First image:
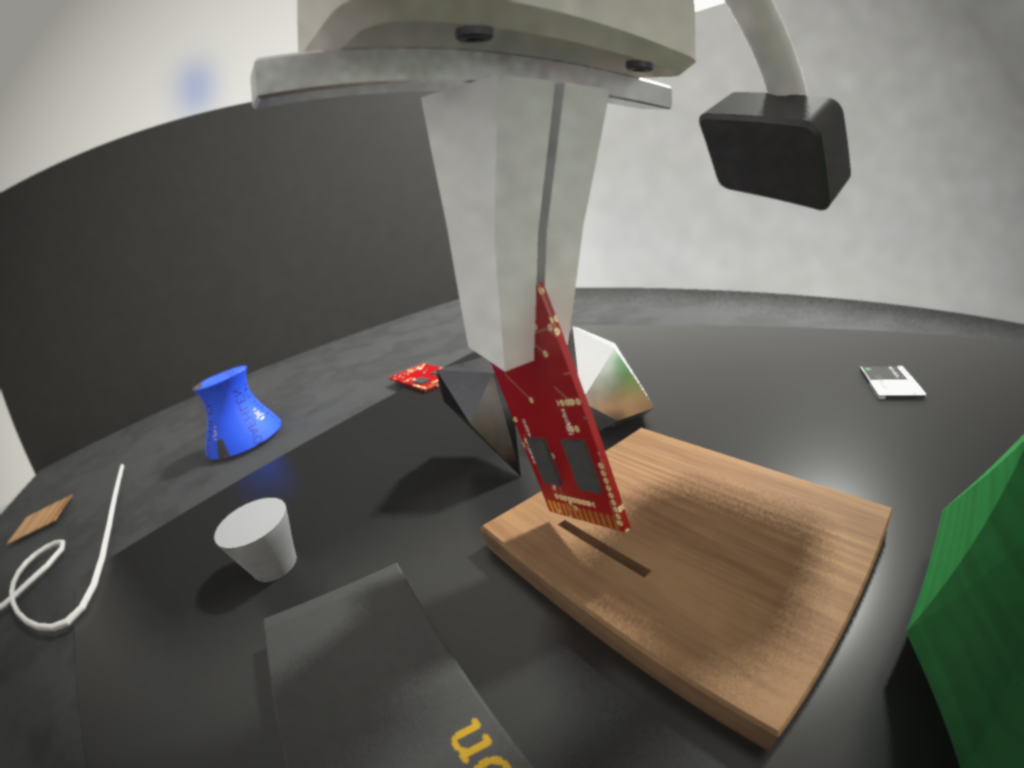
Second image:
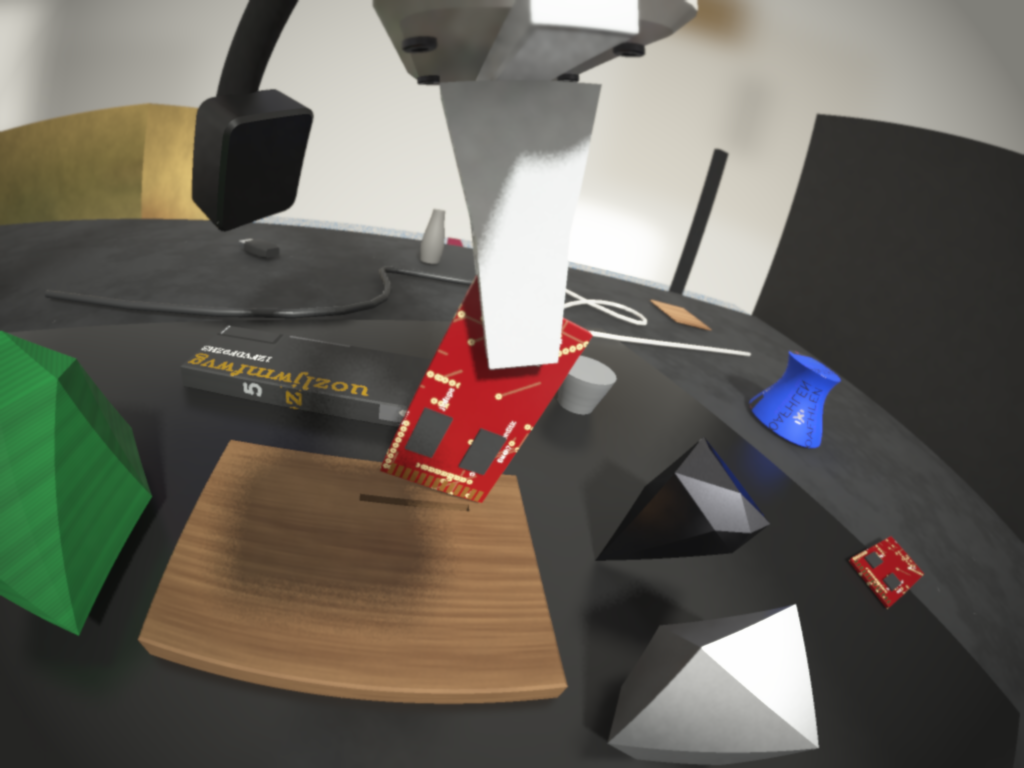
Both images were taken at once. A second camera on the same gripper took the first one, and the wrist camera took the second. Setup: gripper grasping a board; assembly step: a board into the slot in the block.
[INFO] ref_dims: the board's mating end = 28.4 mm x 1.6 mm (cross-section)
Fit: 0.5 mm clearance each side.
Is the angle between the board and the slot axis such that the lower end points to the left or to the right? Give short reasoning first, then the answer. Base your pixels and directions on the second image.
Lower end at (432, 486)
30 mm back along its center line: (485, 394)
If it were straight, that would be at (450, 386)
The difference has a component of 36.7 px to the right
At about 4.53 px/mm, that's 36.7 / 4.53 = 8.1 mm
Its rear end leans asin(8.1 / 30) = 16° that way, so its lower end points to the left
Answer: Left
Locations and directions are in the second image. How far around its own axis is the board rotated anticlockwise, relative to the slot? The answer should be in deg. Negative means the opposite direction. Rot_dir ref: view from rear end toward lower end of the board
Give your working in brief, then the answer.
Across its lower end, its midline runs from (379, 469) to (481, 501)
Matched to the slot, that would run from (379, 469) to (481, 501)
So it's rolled about 0°
Answer: 0
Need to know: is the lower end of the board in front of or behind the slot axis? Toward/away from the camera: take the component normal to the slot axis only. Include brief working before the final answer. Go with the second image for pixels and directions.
The second image: lower end at (432, 486), slot at (414, 503)
The first image: lower end at (586, 520), slot at (601, 546)
Let g be the gap along the axis, d the offset away from the second image's camera, and s the offset to the right in the second image
s ≈ 3.9 mm
In the second image it looks 4.9 mm out along the axis: 0.7 g + 0.72 d - 0.02 s = 4.9
In the first image it looks 6.7 mm out along the axis: 0.73 g - 0.39 d + 0.56 s = 6.7
Solving: g = 6.5 mm, d = 0.6 mm
Answer: Behind
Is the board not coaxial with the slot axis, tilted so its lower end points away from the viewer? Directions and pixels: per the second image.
No
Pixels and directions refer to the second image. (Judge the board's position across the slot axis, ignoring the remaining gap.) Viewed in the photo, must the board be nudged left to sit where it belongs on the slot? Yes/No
Yes
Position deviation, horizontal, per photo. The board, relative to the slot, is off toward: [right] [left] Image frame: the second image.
Right
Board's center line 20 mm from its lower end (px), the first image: (558, 444)
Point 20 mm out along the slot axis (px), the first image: (593, 478)
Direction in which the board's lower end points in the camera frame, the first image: [0.36, 0.92, 0.12]
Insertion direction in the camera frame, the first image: [0.20, 0.92, 0.34]
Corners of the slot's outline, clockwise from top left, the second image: (360, 493), (468, 504), (469, 511), (358, 500)
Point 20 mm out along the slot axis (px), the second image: (422, 444)
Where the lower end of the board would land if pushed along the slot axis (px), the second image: (429, 504)
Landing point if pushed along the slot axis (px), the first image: (589, 540)
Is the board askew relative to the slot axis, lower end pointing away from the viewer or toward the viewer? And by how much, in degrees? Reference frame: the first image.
12 degrees toward
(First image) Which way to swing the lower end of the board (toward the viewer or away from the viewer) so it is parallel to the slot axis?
Away
